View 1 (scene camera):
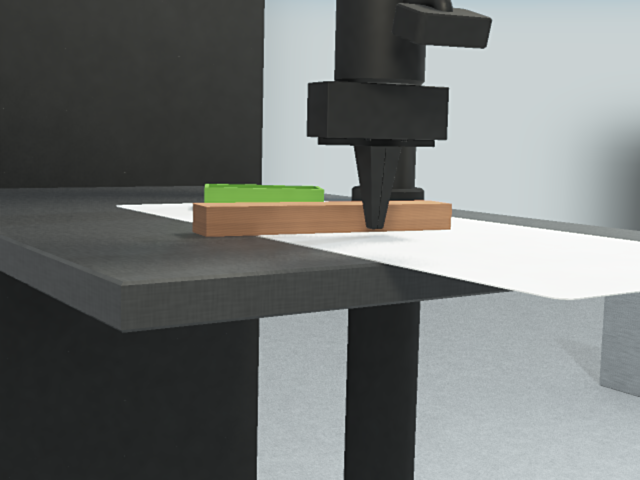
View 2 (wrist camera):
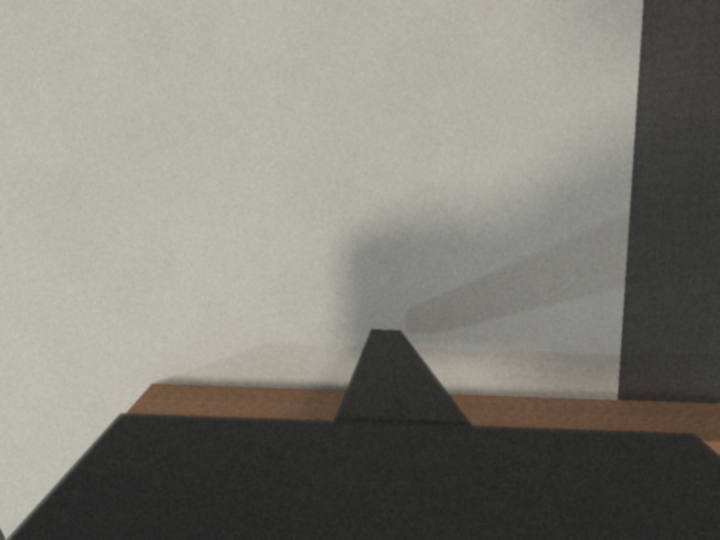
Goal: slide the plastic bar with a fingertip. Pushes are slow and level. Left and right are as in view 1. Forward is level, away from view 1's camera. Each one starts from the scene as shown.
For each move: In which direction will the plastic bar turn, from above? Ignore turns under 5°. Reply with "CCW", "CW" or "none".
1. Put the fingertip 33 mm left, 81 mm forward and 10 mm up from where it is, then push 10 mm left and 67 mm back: none
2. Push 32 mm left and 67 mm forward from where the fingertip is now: CCW
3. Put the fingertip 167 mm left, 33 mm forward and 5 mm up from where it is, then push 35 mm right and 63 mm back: CCW
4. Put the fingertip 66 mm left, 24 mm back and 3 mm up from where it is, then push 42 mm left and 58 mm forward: CW
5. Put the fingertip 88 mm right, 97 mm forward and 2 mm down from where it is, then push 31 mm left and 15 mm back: none
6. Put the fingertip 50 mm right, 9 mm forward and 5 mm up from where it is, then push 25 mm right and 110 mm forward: CCW
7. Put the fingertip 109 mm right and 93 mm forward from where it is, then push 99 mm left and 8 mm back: CCW
